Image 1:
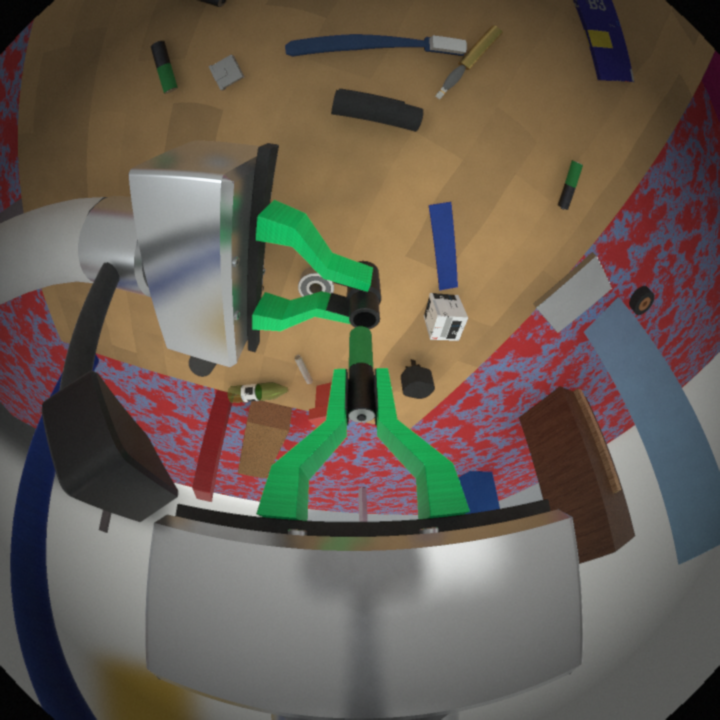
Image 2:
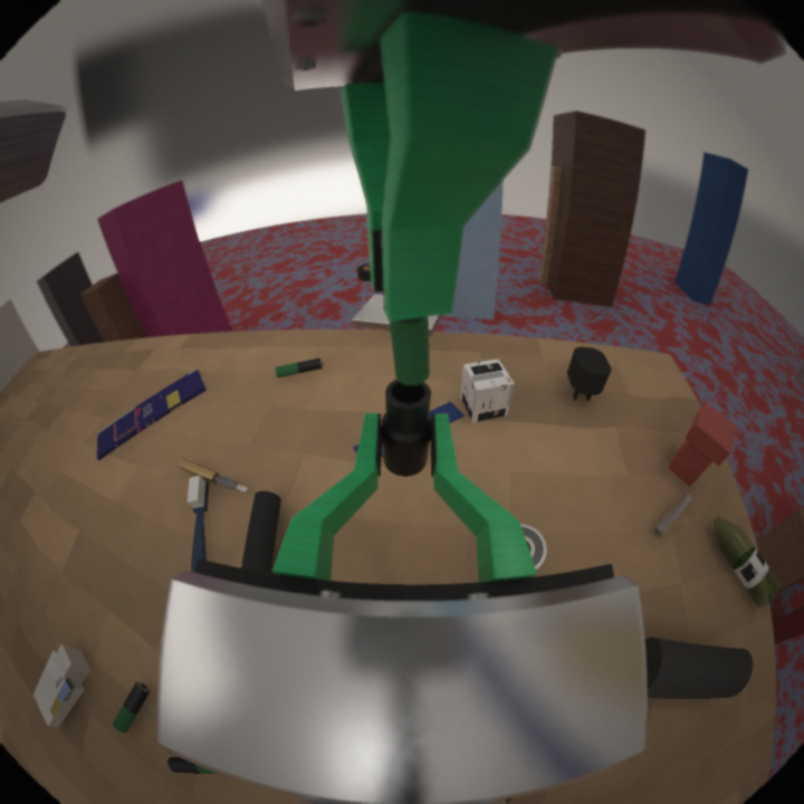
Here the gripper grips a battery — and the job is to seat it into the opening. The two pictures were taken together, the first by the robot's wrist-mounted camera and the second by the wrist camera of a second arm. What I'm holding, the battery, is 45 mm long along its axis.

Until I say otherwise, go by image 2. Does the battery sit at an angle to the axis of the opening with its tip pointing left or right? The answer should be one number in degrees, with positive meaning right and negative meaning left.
+5

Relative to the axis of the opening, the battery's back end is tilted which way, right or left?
left

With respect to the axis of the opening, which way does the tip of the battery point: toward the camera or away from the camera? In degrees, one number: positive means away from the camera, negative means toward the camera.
+2

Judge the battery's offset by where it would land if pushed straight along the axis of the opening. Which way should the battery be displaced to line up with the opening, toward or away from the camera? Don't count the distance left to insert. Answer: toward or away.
away

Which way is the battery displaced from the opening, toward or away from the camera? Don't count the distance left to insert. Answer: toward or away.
toward
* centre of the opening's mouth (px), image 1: (364, 320)
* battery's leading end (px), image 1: (360, 334)
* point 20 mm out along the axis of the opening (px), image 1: (365, 352)
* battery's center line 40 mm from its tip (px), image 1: (361, 407)
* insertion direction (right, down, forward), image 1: [-0.01, -0.81, 0.59]
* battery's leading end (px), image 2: (412, 374)
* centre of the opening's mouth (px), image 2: (408, 391)
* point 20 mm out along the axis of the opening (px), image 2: (410, 340)
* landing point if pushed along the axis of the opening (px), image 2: (411, 395)
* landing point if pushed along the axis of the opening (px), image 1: (360, 320)

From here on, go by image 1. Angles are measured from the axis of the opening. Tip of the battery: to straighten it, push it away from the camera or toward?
Toward

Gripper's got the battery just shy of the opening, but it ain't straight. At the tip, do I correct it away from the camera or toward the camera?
Toward
